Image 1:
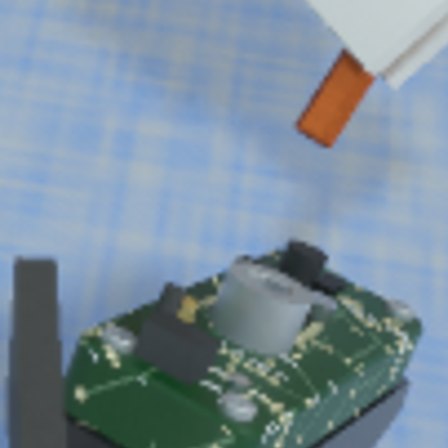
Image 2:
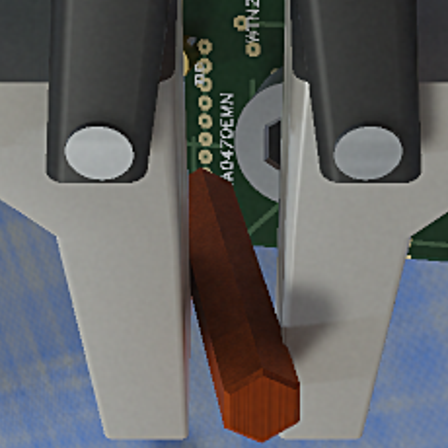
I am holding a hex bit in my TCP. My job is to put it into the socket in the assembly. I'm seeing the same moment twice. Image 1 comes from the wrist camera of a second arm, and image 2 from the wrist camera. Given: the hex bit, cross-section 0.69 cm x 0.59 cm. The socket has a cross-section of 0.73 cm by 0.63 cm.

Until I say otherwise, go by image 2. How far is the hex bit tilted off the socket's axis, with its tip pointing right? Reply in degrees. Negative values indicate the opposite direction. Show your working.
Tip at (200, 198)
30 mm back along its center line: (244, 345)
If it were straight, that would be at (113, 320)
The difference has a component of 124.6 px right
At about 11.8 px/mm, that's 124.6 / 11.8 = 10.6 mm
Its back end leans asin(10.6 / 30) = 21° that way, so its tip points left
Answer: -21
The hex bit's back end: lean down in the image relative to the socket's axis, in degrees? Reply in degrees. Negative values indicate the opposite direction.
4
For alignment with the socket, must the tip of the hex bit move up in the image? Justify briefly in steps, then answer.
Tip at (200, 198), socket at (295, 145)
Gap along the axis ≈ 25.0 mm
Pushed straight in, it lands at (253, 124)
Its miss has a component of 17.6 px up in the image
Scale that way ≈ 8.75 px/mm
Offset = 17.6 / 8.75 = 2.0 mm
Answer: no
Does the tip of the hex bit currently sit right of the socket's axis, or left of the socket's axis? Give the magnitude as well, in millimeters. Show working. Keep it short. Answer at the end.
Tip at (200, 198), socket at (295, 145)
Gap along the axis ≈ 25.0 mm
Pushed straight in, it lands at (253, 124)
Its miss has a component of 42.2 px left
Scale that way ≈ 8.71 px/mm
Offset = 42.2 / 8.71 = 4.8 mm
Answer: left, 4.8 mm
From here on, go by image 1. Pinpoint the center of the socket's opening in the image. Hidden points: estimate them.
(271, 283)
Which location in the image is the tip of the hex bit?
(311, 138)
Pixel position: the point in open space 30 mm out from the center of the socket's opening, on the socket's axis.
(345, 111)
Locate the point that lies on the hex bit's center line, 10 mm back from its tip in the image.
(346, 83)
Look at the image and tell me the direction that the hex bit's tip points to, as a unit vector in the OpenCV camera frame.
[-0.54, 0.84, 0.01]
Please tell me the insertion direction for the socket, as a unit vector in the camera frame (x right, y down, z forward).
[-0.33, 0.89, 0.30]
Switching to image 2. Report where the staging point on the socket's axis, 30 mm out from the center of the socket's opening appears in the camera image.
(237, 239)
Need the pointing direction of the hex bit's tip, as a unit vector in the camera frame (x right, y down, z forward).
[-0.14, -0.58, 0.80]
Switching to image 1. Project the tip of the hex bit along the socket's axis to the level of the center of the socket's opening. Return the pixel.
(249, 282)
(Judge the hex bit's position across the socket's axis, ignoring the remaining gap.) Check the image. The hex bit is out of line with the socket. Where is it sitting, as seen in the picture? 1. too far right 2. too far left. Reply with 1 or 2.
2
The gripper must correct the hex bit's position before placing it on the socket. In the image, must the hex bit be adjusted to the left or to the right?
To the right
